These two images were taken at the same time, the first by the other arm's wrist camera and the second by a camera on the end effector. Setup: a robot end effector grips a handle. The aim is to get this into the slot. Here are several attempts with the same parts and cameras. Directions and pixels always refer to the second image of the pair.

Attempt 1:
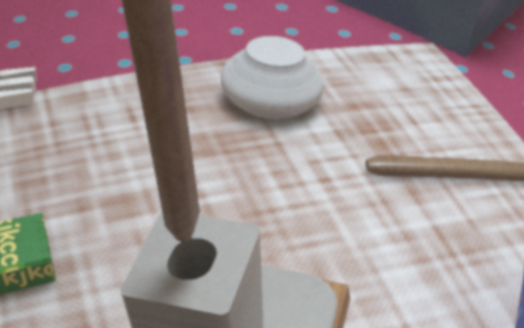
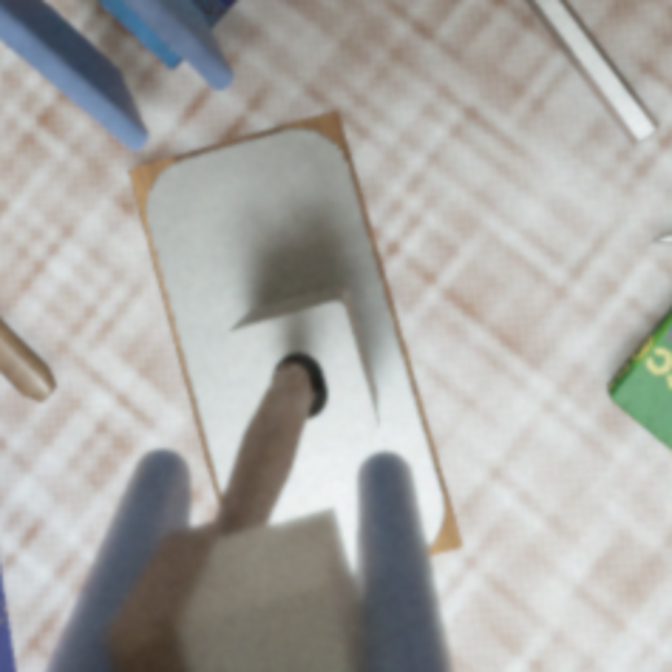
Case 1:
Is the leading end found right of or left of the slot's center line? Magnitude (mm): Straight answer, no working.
0.5 mm left
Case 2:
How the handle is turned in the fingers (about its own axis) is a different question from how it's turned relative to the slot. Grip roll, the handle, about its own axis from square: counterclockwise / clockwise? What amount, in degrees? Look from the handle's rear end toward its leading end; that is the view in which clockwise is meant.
16.5° counterclockwise
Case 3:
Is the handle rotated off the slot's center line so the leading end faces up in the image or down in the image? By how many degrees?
0.1° down
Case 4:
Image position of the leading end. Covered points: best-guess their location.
(294, 384)
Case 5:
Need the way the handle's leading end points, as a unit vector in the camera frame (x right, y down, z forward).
[0.03, 0.11, 0.99]

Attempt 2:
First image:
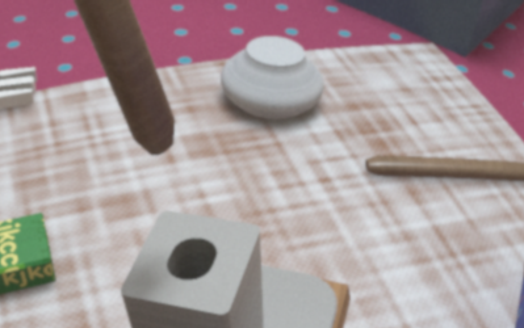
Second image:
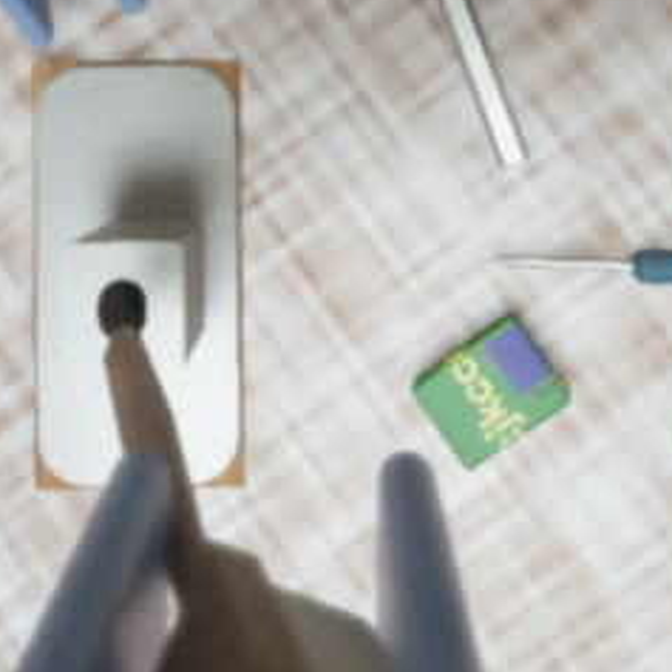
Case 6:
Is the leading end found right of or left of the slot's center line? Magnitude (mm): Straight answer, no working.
3.6 mm right
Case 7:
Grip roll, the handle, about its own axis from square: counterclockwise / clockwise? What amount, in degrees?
22.5° clockwise
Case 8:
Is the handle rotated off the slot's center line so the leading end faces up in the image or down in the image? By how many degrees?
0.2° down
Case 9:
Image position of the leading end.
(122, 347)
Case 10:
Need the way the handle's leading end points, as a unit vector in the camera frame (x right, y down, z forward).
[-0.19, 0.05, 0.98]

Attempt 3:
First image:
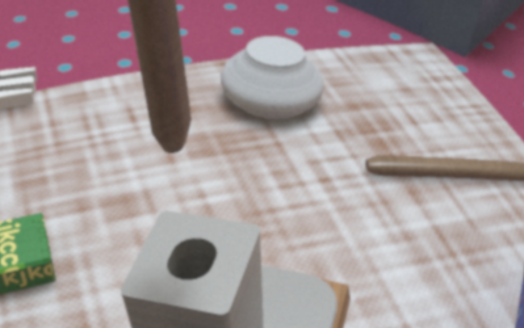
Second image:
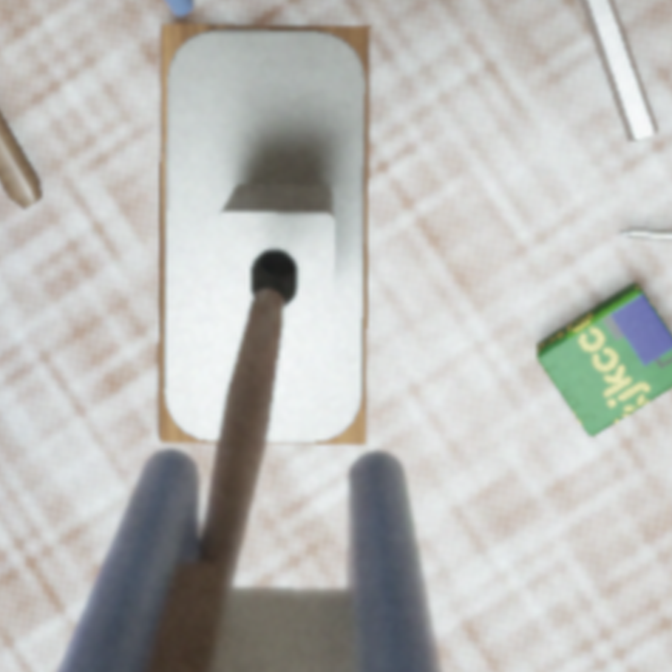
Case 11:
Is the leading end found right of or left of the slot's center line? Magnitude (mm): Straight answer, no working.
0.0 mm
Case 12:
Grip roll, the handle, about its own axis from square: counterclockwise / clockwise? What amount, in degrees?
0.0°
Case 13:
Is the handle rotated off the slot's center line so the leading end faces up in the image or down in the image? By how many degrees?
0.0°
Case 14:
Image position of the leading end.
(268, 309)
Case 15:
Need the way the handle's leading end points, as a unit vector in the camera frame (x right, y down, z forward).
[0.00, -0.01, 1.00]

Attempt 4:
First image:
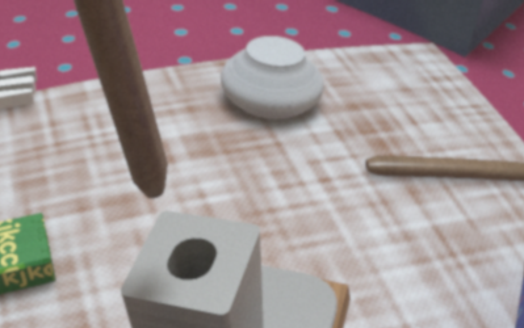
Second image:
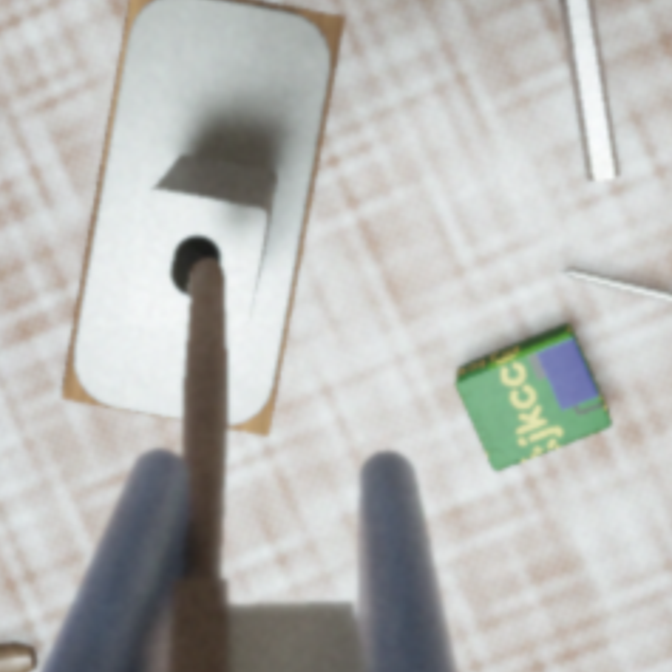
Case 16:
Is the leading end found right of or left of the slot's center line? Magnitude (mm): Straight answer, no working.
3.9 mm right
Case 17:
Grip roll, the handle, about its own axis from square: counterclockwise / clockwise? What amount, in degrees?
0.0°
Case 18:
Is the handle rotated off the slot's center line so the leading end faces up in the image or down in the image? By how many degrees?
0.5° up
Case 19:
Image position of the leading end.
(208, 278)
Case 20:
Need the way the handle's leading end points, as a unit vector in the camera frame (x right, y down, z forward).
[-0.08, -0.06, 0.99]

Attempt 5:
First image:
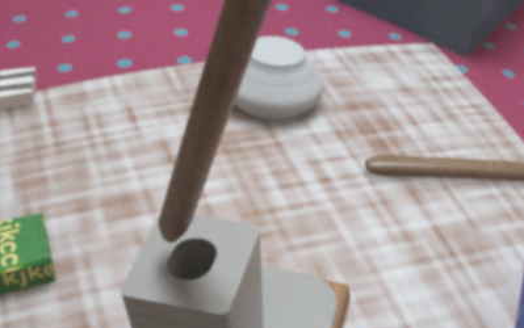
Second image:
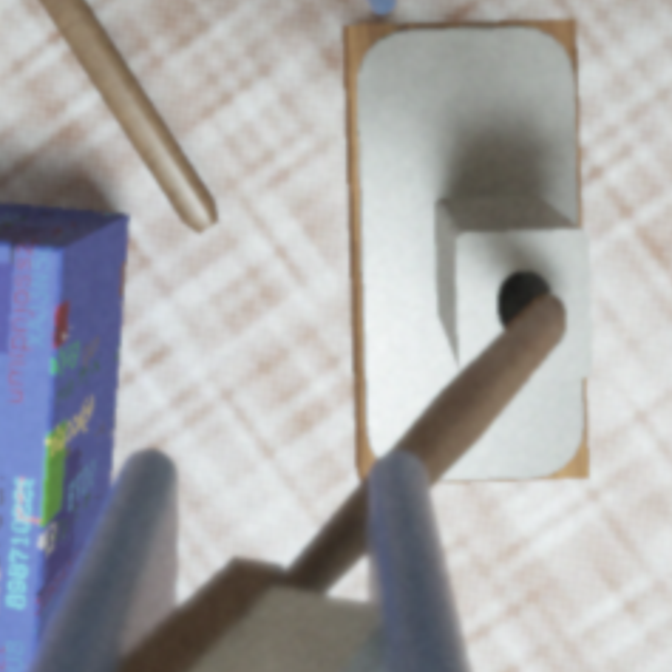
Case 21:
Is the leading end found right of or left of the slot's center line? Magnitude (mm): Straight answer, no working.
3.6 mm right
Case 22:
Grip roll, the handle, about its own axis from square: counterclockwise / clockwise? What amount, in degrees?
0.1° counterclockwise
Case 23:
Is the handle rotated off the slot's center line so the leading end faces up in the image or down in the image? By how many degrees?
0.3° up
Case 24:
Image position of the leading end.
(553, 314)
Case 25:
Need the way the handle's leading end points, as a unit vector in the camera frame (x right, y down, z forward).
[0.34, -0.01, 0.94]

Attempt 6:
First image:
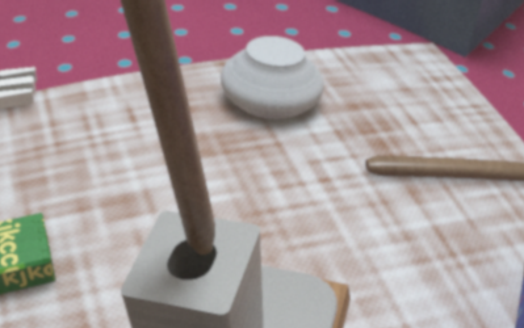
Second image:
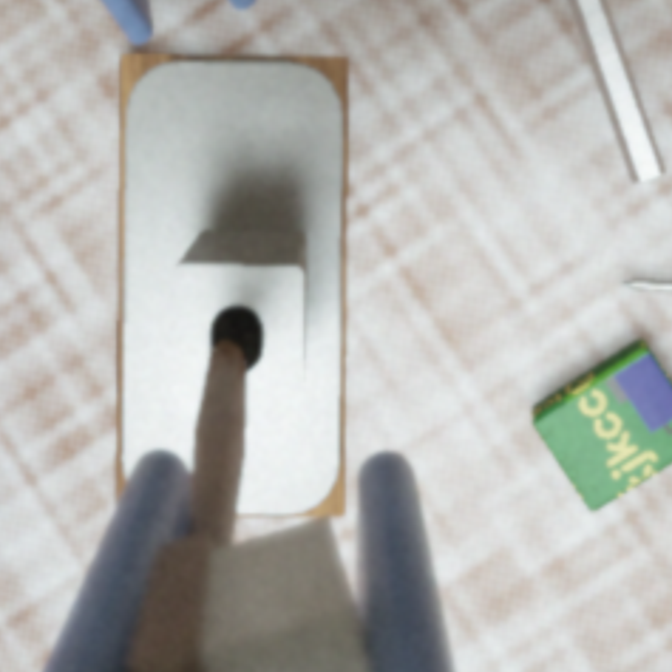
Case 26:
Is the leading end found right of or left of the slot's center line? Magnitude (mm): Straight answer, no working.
1.3 mm left
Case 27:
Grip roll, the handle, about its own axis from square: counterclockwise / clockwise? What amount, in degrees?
16.7° counterclockwise
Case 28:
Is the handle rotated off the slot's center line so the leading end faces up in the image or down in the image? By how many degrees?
3.6° down
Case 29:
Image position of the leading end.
(228, 363)
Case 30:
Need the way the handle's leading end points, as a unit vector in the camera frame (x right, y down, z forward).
[-0.05, 0.07, 1.00]
